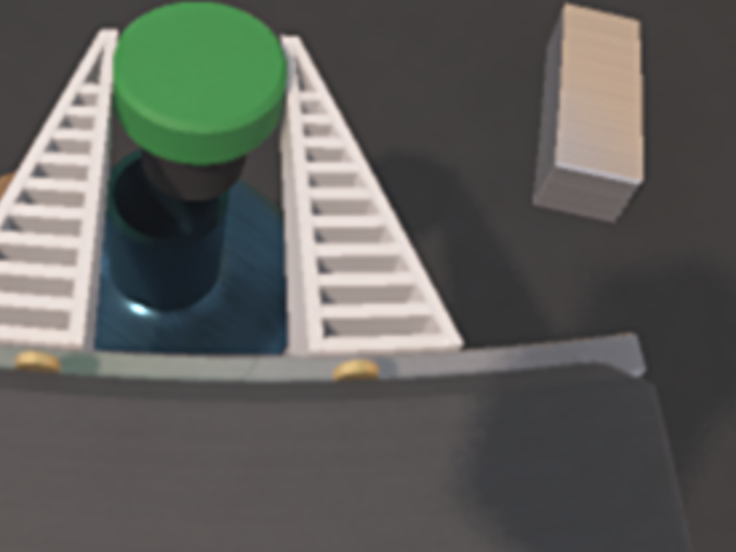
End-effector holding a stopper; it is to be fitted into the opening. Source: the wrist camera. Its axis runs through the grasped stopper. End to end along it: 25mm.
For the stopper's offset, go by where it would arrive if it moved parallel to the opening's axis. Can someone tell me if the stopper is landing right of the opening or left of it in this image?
It's landing right of it.

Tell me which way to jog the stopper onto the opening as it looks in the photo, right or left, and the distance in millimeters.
Left, 4.5 millimeters
